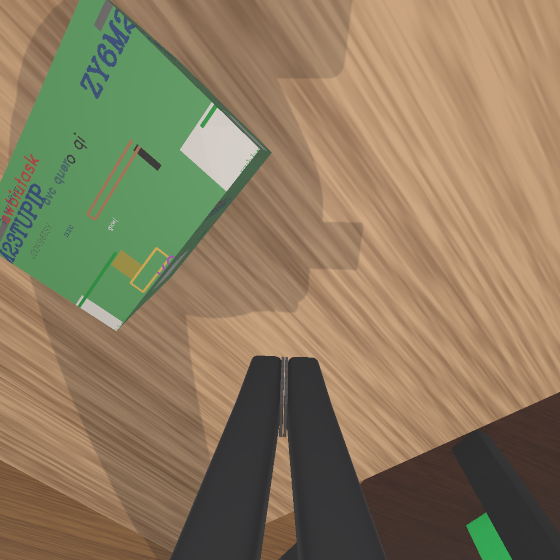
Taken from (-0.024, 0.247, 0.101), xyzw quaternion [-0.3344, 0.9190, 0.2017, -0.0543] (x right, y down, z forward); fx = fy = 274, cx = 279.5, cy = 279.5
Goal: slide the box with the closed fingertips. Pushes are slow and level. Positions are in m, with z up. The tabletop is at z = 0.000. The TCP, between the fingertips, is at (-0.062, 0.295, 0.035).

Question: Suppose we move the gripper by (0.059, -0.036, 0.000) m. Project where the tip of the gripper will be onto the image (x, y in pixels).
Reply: (185, 135)

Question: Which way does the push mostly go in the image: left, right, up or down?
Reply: up

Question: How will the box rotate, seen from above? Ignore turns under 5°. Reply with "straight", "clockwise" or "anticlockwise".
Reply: anticlockwise
